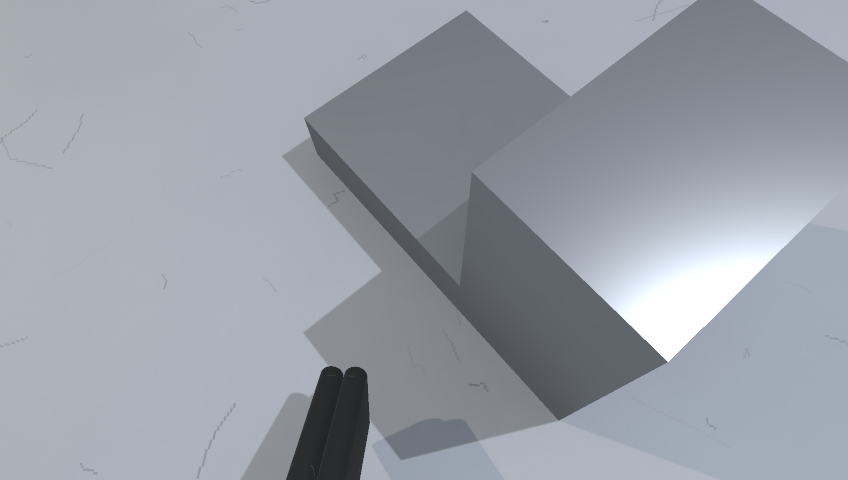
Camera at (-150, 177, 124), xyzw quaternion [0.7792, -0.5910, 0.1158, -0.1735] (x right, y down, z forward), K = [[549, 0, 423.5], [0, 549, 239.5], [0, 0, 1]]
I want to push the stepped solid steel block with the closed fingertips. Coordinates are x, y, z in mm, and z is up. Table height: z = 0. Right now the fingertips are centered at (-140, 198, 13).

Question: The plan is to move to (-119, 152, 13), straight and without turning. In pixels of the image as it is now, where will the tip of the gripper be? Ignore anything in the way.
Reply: (597, 357)

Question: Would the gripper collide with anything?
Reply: Yes.

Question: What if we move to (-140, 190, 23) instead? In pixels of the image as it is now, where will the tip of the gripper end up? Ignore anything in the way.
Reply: (382, 404)

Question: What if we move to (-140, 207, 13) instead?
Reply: (305, 386)
